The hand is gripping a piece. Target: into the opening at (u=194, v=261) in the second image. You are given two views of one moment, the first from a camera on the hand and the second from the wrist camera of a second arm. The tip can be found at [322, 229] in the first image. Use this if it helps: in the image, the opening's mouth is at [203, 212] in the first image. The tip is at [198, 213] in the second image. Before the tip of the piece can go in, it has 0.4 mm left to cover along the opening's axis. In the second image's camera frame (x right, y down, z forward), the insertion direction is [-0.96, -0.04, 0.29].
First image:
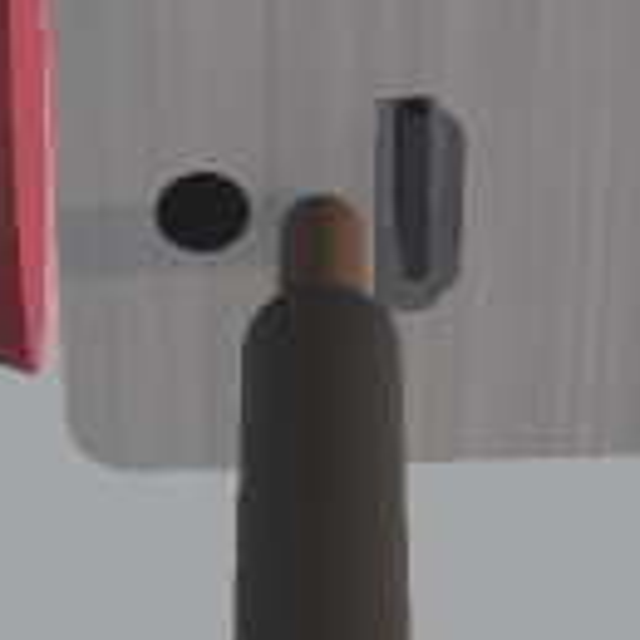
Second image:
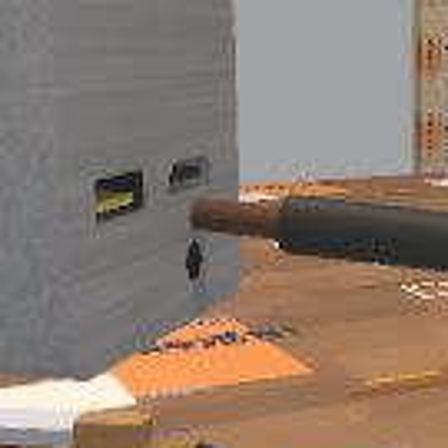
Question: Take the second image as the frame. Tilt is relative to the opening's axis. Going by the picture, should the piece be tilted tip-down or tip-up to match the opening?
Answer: tip-down

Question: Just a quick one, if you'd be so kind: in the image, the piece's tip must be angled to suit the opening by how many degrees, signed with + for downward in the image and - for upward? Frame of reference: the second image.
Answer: +4°

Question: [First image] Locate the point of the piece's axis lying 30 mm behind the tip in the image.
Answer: [322, 512]

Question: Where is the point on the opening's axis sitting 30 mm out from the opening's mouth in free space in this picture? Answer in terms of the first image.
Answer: [216, 543]

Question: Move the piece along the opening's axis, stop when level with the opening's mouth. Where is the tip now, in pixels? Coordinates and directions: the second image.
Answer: [195, 213]

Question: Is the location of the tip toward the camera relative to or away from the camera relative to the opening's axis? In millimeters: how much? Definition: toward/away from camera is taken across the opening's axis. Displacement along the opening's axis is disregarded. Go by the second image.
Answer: Toward, 0.1 mm

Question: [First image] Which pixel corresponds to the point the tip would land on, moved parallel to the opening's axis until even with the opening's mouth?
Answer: [321, 225]

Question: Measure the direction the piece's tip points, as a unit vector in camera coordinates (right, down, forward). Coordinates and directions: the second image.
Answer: [-0.92, -0.11, 0.37]

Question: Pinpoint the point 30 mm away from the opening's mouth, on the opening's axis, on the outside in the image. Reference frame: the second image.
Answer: [395, 270]

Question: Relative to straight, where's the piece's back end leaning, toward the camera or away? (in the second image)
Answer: It's leaning toward the camera.

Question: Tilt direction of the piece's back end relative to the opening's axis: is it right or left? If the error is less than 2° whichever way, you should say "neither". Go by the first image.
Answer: Left

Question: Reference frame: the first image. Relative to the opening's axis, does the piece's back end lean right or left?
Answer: Left
